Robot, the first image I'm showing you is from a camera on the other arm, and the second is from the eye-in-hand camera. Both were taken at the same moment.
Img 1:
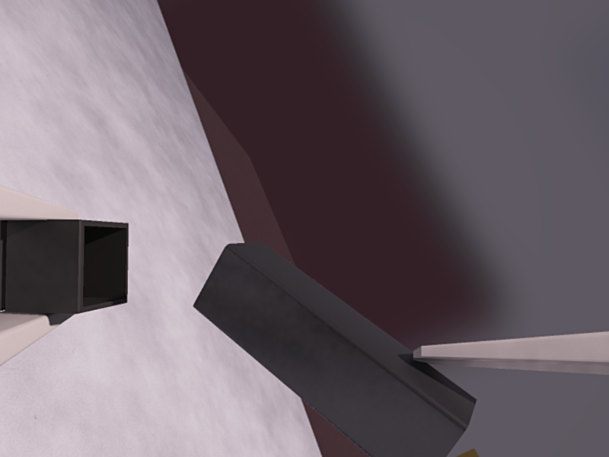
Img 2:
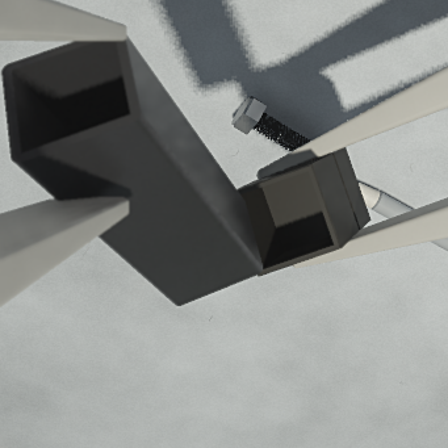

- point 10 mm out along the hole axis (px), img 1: [140, 265]
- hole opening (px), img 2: [284, 220]
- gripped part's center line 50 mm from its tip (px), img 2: [118, 146]
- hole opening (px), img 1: [106, 264]
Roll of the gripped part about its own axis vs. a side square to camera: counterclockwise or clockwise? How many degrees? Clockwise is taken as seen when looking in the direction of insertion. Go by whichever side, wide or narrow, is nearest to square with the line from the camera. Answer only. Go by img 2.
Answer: clockwise, 23 deg
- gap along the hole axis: 33 mm
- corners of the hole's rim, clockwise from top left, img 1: [84, 225], [126, 227], [125, 298], [82, 307]
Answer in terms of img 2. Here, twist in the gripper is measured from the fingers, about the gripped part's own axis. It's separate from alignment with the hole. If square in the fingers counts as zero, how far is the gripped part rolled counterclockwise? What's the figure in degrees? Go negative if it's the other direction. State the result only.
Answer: 24
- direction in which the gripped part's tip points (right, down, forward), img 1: [-0.77, -0.54, 0.35]
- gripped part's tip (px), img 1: [229, 273]
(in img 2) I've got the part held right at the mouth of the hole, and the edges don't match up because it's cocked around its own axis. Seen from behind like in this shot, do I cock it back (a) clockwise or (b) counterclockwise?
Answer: a
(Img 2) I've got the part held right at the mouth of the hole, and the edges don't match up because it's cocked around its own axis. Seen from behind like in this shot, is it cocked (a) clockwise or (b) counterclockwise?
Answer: b
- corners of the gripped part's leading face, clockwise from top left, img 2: [158, 229], [243, 196], [264, 272], [174, 308]
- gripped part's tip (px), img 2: [210, 250]
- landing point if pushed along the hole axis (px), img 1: [118, 271]
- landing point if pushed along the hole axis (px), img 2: [260, 220]
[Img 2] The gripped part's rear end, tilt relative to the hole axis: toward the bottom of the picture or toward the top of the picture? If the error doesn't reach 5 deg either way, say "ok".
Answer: up
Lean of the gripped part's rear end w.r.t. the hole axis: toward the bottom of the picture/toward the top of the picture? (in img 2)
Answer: up
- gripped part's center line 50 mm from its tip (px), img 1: [380, 391]
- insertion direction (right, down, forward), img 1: [-0.98, 0.00, 0.18]
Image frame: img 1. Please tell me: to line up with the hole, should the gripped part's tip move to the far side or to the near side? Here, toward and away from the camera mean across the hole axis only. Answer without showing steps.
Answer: near side
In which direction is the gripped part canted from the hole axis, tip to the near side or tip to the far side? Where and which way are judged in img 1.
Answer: far side
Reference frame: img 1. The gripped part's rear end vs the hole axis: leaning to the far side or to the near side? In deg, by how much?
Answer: near side, 11 deg
